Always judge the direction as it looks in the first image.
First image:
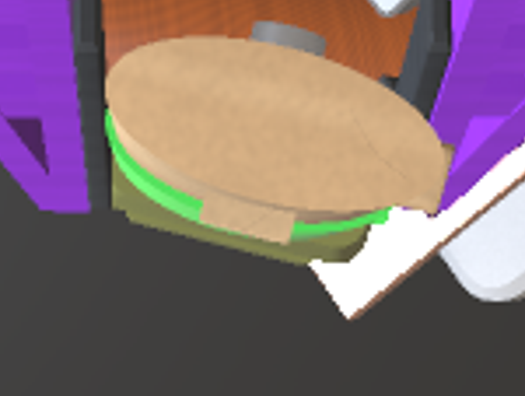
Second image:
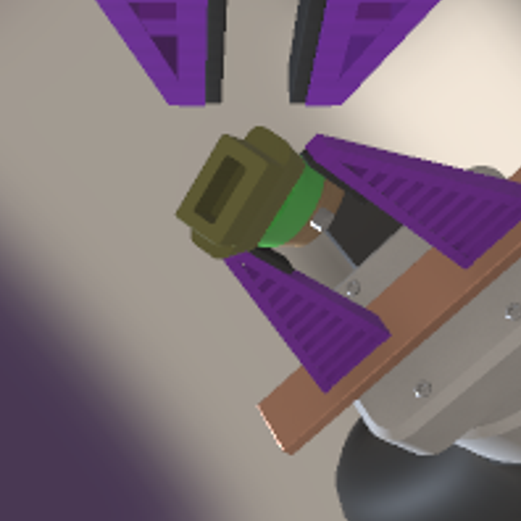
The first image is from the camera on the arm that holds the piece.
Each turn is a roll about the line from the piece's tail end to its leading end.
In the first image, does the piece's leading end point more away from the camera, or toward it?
Away
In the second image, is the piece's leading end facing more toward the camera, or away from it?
Toward
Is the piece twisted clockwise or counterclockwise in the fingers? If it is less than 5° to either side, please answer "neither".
Clockwise
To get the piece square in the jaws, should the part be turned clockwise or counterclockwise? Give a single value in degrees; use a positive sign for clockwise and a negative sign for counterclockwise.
-14.2
